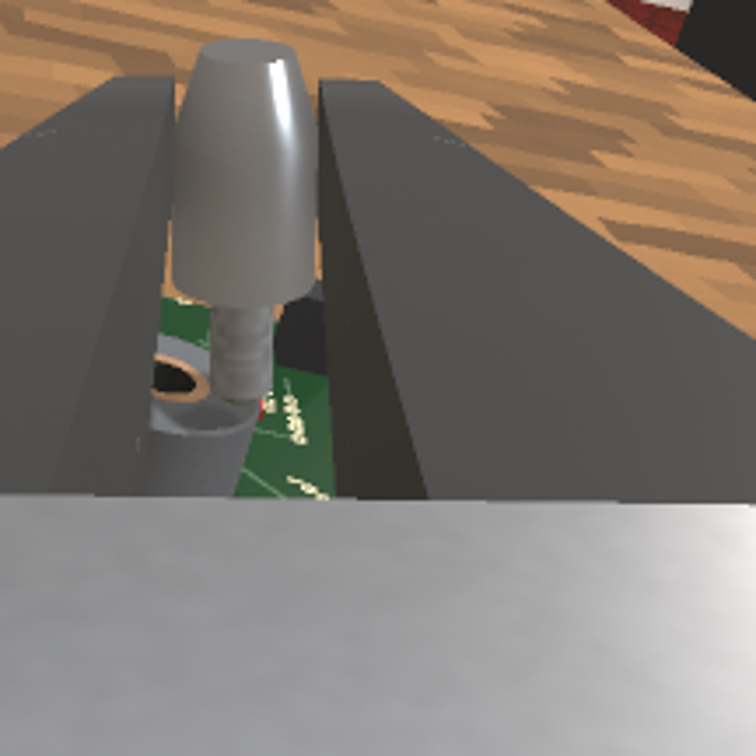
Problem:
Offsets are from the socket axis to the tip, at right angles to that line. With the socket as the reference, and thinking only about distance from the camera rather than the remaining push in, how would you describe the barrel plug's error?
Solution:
Closer to the camera than the target

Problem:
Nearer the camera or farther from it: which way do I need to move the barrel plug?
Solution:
Farther from it.

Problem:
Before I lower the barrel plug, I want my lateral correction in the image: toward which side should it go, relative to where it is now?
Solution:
The left.

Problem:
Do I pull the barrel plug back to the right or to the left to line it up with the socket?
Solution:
left

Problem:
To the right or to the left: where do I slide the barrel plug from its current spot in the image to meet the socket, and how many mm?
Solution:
To the left, 7.0 mm

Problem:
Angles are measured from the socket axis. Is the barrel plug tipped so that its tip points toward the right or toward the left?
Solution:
Its tip points toward the right.
